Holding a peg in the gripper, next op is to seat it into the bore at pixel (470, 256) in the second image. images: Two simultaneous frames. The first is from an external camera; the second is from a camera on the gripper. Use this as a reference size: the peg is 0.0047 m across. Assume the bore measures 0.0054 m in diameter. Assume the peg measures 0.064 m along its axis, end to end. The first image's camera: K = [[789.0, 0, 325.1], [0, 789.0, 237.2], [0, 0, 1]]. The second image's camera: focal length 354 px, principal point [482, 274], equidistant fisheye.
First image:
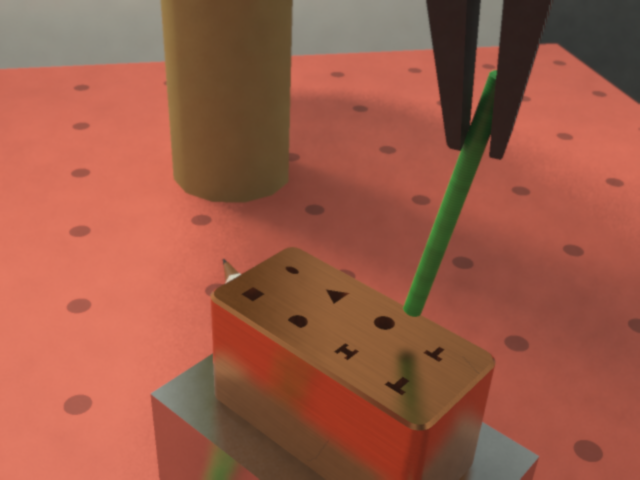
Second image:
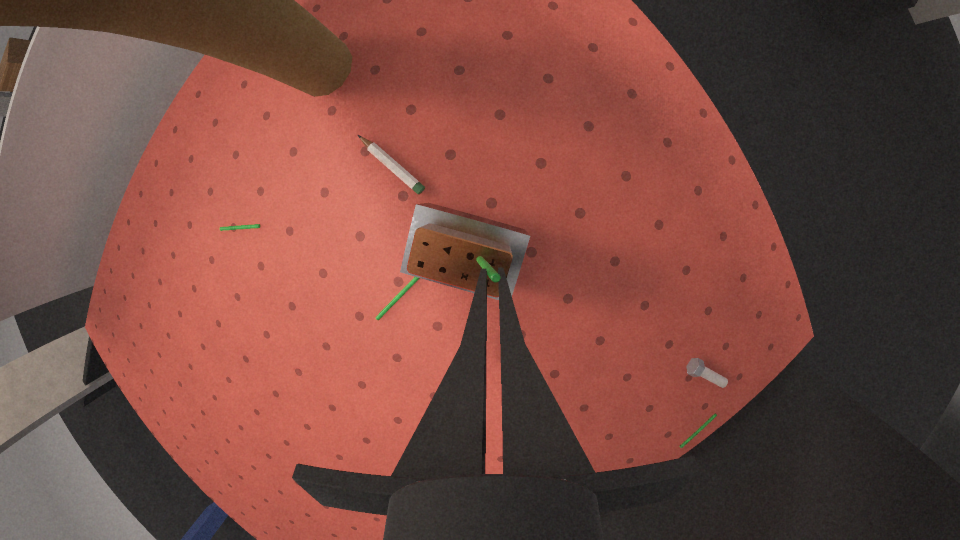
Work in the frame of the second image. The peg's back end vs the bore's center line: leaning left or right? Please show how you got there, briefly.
Tip at [479, 259]
50 mm back along its center line: [491, 272]
If it were straight, that would be at [475, 276]
The difference has a component of 16.0 px right
At about 1.89 px/mm, that's 16.0 / 1.89 = 8.5 mm
Its back end leans asin(8.5 / 50) = 10° that way, so its tip points left
Answer: right
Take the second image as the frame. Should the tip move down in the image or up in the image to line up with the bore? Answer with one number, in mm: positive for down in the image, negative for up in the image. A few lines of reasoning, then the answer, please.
Tip at [479, 259], bore at [470, 256]
Gap along the axis ≈ 6.9 mm
Pushed straight in, it lands at [480, 257]
Its miss has a component of 1.3 px down in the image
Scale that way ≈ 1.44 px/mm
Offset = 1.3 / 1.44 = 0.9 mm
Answer: -0.9
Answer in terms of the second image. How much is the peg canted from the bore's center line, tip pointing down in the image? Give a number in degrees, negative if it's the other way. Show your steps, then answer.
Tip at [479, 259]
50 mm back along its center line: [491, 272]
If it were straight, that would be at [475, 276]
The difference has a component of 3.5 px up in the image
At about 1.85 px/mm, that's 3.5 / 1.85 = 1.9 mm
Its back end leans asin(1.9 / 50) = 2° that way, so its tip points down in the image
Answer: 2
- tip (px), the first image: [411, 311]
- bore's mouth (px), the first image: [384, 322]
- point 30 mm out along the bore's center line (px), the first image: [395, 223]
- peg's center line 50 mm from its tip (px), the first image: [478, 135]
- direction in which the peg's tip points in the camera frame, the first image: [-0.21, 0.79, 0.57]
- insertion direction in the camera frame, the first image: [-0.05, 0.83, 0.55]
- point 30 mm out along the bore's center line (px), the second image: [466, 264]
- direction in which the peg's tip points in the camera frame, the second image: [-0.13, -0.18, 0.97]
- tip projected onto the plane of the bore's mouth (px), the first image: [408, 333]
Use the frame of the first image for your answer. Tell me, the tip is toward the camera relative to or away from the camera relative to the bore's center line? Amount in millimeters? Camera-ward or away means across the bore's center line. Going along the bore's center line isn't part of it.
toward, 2.9 mm
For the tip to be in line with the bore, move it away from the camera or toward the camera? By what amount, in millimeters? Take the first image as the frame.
away, 2.9 mm
